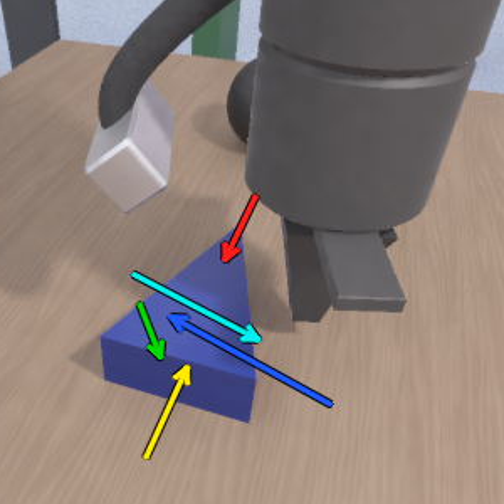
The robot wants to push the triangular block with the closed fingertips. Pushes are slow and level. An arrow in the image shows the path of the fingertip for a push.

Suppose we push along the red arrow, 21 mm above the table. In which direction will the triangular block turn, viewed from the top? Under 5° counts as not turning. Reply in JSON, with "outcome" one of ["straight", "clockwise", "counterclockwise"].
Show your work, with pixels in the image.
The push goes from (255, 196) to (225, 259).
In the image, it goes mostly down.
The center of mass is at (200, 326). Projected to the push's height, it's at (200, 315).
The push's line passes through the center of mass.
Pushing down, through the center of mass, slides it with almost no turn.
Answer: {"outcome": "straight"}
